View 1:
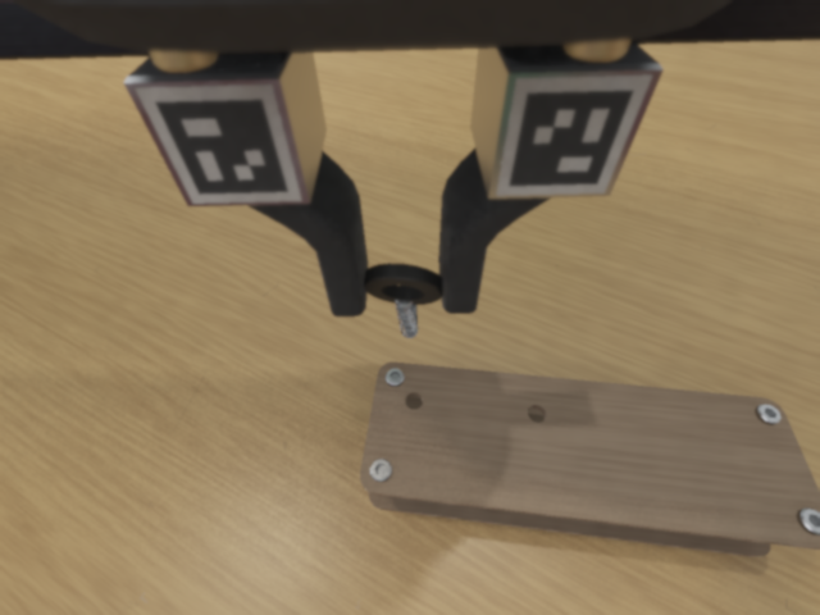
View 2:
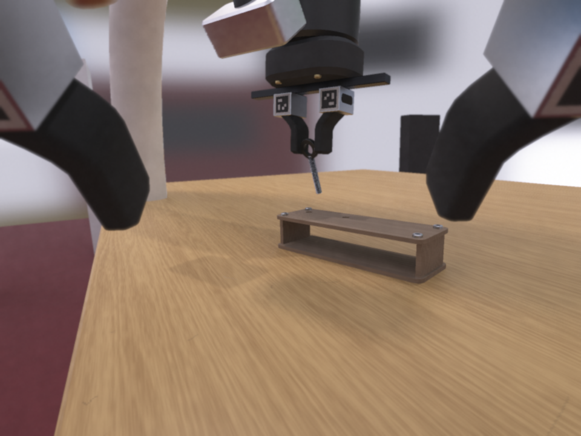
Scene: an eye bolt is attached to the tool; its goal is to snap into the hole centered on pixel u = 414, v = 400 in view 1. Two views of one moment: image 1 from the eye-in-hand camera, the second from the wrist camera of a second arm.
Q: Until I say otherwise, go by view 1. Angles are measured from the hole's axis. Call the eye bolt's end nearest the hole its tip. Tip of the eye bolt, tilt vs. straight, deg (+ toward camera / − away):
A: -19°
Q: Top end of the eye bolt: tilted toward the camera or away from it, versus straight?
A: Toward
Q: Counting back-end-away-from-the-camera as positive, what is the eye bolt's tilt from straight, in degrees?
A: -19 degrees
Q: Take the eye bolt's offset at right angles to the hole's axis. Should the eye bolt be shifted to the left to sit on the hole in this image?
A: No
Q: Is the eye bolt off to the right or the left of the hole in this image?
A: The left
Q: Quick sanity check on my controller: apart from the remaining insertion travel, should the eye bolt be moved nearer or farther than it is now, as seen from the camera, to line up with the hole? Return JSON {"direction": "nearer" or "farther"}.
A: {"direction": "nearer"}
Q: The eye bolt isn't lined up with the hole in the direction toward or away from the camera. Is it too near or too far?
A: Too far
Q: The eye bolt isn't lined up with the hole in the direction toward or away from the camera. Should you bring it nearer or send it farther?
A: Nearer
